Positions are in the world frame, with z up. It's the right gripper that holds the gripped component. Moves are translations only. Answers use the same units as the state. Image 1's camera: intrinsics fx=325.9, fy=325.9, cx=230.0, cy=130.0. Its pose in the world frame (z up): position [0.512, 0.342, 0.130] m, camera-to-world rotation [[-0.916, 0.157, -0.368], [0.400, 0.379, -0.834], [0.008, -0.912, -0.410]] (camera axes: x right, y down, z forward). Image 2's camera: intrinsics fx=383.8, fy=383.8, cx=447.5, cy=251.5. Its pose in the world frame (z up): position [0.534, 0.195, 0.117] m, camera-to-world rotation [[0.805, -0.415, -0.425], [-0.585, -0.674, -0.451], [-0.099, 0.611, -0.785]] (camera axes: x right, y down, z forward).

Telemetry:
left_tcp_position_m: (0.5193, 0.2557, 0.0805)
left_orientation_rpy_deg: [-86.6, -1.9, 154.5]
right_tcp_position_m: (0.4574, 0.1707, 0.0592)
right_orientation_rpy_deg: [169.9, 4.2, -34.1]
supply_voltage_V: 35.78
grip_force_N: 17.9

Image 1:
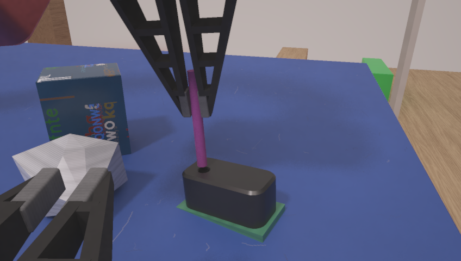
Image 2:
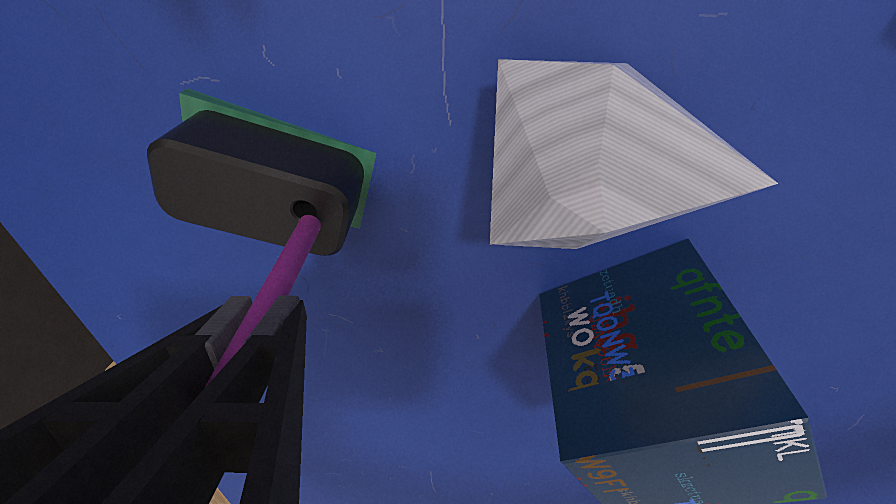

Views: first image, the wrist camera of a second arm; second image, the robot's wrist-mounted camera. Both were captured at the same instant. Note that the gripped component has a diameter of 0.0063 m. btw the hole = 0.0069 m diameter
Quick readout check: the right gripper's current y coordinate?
0.1707
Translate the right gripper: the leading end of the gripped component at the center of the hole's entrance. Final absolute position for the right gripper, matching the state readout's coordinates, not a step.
(0.4577, 0.1744, 0.0578)
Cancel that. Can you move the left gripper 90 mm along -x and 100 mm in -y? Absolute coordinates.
(0.4293, 0.1557, 0.0805)
